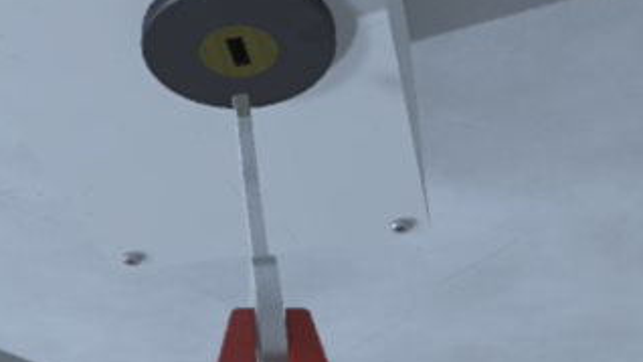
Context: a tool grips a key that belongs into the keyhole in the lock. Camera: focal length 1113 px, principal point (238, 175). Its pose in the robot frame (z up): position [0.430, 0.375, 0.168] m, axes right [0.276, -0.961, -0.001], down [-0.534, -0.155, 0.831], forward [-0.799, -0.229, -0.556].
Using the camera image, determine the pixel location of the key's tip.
(240, 98)
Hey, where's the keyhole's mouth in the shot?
(238, 51)
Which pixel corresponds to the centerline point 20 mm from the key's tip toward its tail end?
(253, 204)
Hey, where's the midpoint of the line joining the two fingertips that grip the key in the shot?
(269, 325)
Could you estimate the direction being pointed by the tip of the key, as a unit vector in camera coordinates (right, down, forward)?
[-0.09, -0.80, 0.59]
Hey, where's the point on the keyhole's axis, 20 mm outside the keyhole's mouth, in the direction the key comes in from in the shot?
(238, 155)
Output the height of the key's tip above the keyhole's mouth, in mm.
8.6 mm
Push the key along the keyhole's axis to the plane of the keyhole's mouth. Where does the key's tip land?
(240, 55)
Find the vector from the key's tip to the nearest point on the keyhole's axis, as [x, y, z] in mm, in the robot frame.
[0.8, 0.6, 0.0]
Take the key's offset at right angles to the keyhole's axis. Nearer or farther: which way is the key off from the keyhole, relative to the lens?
Farther
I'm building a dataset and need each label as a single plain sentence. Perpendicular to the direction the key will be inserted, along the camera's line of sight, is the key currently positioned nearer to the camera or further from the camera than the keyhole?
It is positioned further from the camera.
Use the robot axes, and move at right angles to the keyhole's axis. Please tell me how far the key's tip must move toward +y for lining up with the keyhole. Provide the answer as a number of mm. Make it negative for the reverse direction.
0.6
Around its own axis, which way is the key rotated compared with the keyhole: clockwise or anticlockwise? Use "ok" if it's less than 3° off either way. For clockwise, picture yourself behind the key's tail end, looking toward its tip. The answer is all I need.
clockwise
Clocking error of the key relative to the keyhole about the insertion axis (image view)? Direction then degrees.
CW 14 deg
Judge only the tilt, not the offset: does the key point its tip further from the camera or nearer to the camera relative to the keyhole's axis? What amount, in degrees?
further, 3°
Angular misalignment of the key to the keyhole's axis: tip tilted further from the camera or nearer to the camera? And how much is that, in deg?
further, 3°
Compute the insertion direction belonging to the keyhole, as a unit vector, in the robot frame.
[0.00, 0.00, -1.00]
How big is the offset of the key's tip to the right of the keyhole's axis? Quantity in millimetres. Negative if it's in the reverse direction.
0.4
